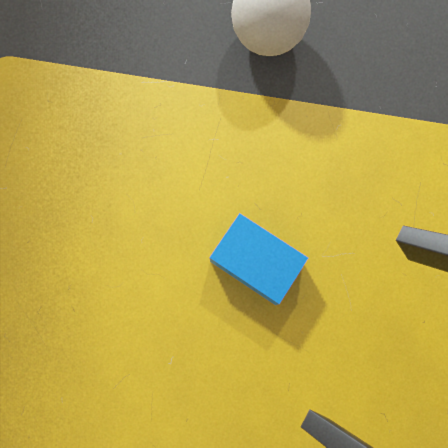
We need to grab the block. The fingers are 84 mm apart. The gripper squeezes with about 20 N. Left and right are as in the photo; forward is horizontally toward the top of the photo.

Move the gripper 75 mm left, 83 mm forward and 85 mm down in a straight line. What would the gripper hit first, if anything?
Nothing
